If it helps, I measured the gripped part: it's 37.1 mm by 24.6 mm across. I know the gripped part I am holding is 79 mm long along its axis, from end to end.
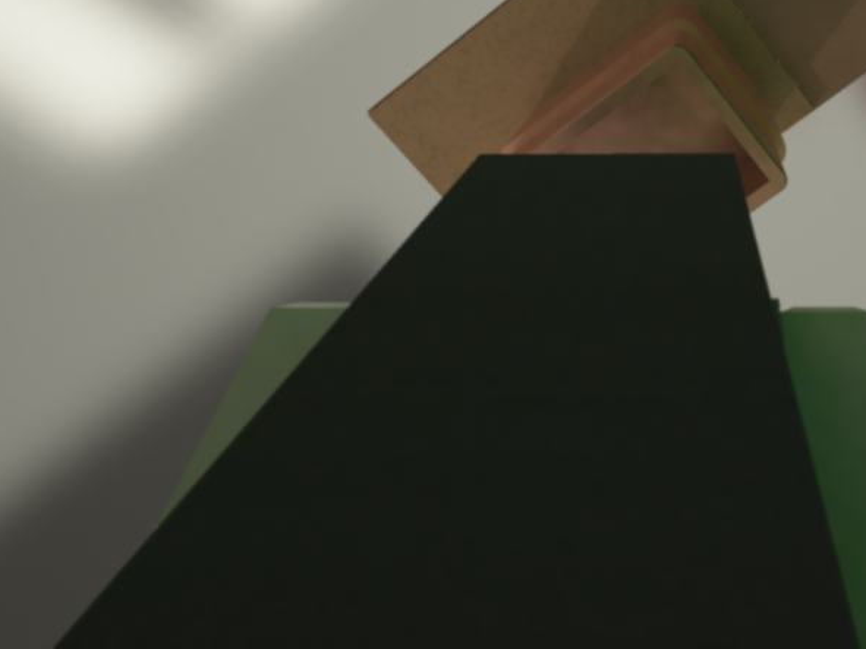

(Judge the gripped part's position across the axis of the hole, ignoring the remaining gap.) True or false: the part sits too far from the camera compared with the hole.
False

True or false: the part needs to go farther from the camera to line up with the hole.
True

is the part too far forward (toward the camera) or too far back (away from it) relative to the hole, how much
too far forward, 2 mm

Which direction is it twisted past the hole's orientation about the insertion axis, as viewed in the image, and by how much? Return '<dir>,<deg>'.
clockwise,38

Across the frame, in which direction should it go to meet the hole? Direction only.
right
